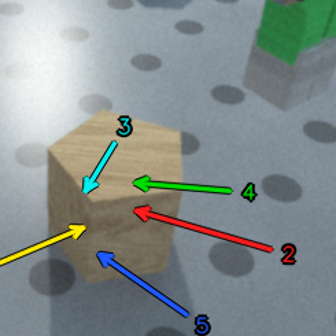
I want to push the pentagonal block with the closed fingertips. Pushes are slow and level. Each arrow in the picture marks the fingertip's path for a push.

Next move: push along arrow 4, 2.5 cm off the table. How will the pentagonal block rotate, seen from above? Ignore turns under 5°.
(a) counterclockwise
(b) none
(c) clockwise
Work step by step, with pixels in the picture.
The push goes from (229, 190) to (136, 182).
In the picture, it goes mostly left.
The center of mass is at (116, 197). Projected to the push's height, it's at (117, 181).
The push's line passes through the center of mass.
Pushing left, through the center of mass, slides it with almost no turn.
Answer: b
